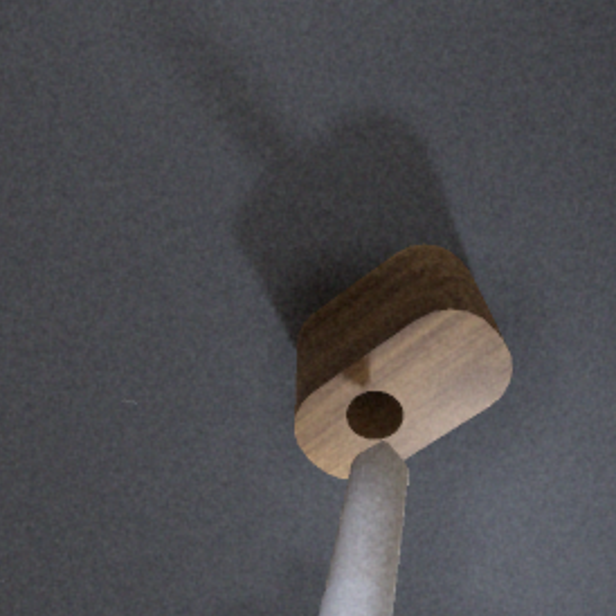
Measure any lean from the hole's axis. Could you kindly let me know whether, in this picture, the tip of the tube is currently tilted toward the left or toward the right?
The tip is tilted toward the right.
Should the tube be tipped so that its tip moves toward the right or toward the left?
Its tip should move toward the left.
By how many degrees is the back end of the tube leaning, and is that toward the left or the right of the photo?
8°, toward the left.
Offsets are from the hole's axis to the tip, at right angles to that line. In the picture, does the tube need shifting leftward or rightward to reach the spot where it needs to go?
It needs shifting leftward.
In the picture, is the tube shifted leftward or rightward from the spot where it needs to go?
It's shifted rightward.
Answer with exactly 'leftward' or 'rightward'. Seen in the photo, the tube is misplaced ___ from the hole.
rightward
